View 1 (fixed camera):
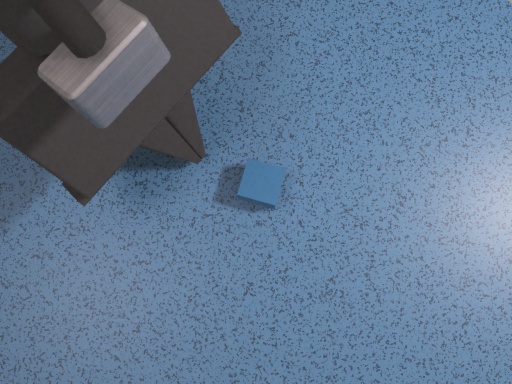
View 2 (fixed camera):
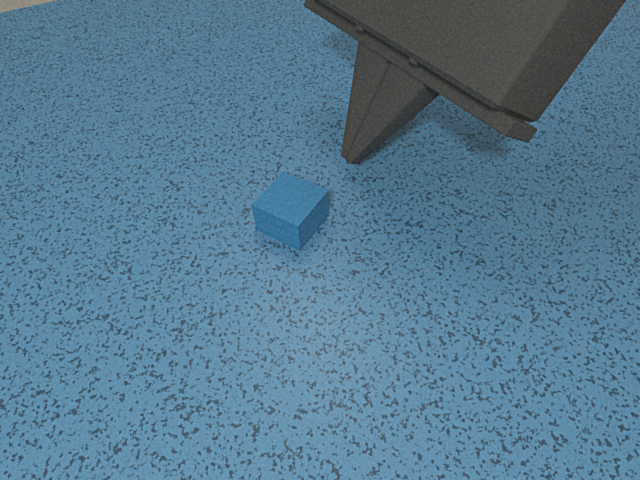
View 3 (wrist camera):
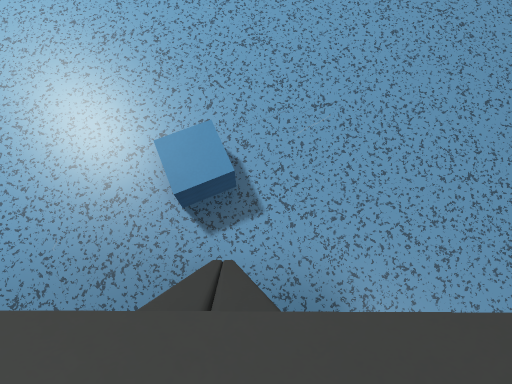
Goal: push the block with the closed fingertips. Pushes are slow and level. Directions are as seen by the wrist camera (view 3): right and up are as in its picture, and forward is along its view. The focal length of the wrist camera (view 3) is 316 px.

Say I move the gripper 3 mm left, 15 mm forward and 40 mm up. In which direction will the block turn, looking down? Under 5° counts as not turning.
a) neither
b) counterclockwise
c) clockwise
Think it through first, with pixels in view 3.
The push goes from (223, 267) to (219, 160).
In view 3, it goes mostly up.
The center of mass is at (196, 164).
The push's line passes right of the center of mass.
Pushing up, right of the center of mass, turns it counterclockwise.
Answer: b
